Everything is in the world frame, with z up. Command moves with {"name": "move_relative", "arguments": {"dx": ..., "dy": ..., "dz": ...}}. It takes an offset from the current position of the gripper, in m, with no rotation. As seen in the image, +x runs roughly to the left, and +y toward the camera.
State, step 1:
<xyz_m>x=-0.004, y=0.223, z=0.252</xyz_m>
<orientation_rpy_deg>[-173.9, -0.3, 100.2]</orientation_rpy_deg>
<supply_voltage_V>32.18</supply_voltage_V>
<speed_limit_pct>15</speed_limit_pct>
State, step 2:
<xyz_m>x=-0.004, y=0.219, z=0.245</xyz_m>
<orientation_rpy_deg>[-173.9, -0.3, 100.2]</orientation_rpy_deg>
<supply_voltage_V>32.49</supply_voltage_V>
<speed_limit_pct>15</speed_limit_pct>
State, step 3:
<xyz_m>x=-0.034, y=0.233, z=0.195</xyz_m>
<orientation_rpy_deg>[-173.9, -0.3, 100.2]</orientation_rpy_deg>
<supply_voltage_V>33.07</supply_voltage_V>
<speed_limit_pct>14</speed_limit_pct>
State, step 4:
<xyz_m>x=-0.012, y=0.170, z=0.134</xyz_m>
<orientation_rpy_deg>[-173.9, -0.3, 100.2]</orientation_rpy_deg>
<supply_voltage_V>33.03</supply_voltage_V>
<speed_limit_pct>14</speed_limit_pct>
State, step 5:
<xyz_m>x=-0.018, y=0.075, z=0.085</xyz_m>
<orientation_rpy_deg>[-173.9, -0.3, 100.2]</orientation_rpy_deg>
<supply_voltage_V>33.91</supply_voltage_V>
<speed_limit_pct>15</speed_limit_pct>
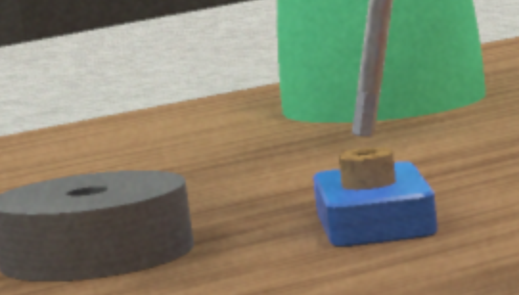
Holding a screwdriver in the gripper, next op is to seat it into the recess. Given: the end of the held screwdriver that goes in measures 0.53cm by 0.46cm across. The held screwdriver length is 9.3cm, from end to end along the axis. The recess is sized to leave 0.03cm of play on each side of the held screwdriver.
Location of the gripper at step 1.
x=-0.004, y=0.223, z=0.252
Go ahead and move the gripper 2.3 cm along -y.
{"name": "move_relative", "arguments": {"dx": 0.000, "dy": -0.023, "dz": 0.000}}
